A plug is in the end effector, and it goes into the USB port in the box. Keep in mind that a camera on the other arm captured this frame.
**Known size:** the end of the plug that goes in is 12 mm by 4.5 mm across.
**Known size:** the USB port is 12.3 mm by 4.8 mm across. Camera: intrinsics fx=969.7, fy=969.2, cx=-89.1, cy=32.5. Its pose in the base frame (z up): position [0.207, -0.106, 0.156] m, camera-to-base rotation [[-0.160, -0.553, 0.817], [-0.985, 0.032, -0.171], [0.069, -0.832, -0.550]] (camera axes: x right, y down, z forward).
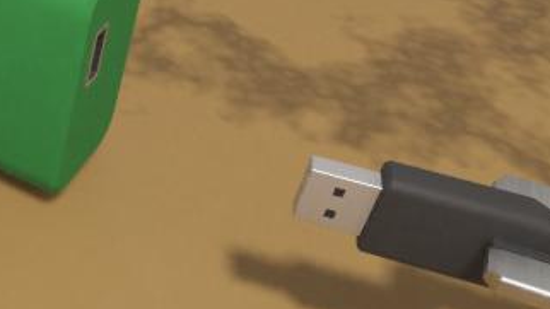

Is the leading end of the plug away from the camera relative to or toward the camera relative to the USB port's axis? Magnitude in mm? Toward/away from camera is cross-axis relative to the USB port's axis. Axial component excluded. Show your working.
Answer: Tip at (301, 186), USB port at (96, 55)
Gap along the axis ≈ 47.5 mm
Pushed straight in, it lands at (67, 88)
Its miss has a component of 14.9 px toward the camera
Scale that way ≈ 1.28 px/mm
Offset = 14.9 / 1.28 = 11.6 mm
Final answer: toward, 11.6 mm
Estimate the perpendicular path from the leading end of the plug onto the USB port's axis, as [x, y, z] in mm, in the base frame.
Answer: [10.7, -9.8, 0.3]
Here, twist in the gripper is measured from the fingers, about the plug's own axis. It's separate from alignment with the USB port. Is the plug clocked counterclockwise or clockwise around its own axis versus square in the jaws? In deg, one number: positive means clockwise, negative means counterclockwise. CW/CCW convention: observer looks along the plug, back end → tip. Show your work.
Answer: Across its tip, its midline runs from (292, 209) to (311, 161)
Square in the fingers, that would run from (292, 209) to (311, 162)
So it's rolled about 2° clockwise
Final answer: 2
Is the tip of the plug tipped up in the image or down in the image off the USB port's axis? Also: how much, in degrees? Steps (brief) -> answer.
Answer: Tip at (301, 186)
30 mm back along its center line: (479, 234)
If it were straight, that would be at (479, 260)
The difference has a component of 23.2 px up in the image
At about 5.81 px/mm, that's 23.2 / 5.81 = 4.0 mm
Its back end leans asin(4.0 / 30) = 8° that way, so its tip points down in the image
Final answer: down, 8°
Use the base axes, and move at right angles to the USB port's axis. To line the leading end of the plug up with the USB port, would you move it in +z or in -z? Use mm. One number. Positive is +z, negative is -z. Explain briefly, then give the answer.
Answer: Move down in the image ≈ -8.7 mm, along [-0.43, 0.40, -0.81]
Move away from the camera ≈ 11.6 mm, along [0.60, -0.55, -0.58]
z: -8.7 × -0.81 + 11.6 × -0.58 = 0.3 mm
Final answer: 0.3
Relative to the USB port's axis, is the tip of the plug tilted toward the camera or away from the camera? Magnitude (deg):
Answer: toward, 11°
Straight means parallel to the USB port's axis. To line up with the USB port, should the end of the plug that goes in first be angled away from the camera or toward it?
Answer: away
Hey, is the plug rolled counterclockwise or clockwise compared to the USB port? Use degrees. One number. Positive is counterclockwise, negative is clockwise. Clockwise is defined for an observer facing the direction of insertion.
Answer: 1
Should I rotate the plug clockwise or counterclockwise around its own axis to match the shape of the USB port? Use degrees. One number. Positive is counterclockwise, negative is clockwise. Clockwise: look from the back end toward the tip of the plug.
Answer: -1
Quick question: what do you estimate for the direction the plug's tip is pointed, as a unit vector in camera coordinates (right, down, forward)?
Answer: [-0.94, -0.25, 0.24]
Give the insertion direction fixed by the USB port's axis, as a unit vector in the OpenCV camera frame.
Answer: [-0.83, -0.35, 0.43]
